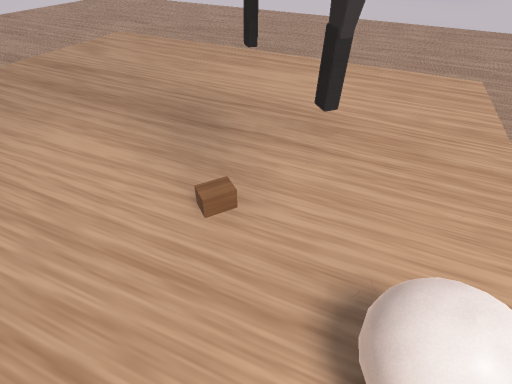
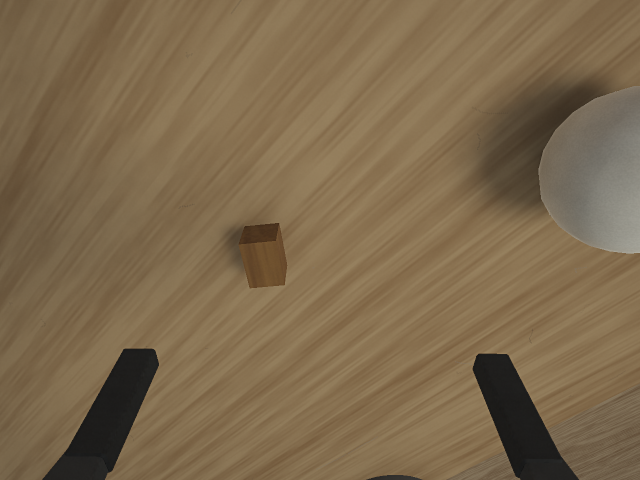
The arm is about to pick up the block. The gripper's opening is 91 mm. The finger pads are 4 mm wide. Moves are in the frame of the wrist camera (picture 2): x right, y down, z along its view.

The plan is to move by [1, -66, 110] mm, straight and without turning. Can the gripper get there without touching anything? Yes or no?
No

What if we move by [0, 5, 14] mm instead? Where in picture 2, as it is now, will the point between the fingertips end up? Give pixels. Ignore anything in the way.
[315, 360]

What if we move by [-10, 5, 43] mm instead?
[292, 341]
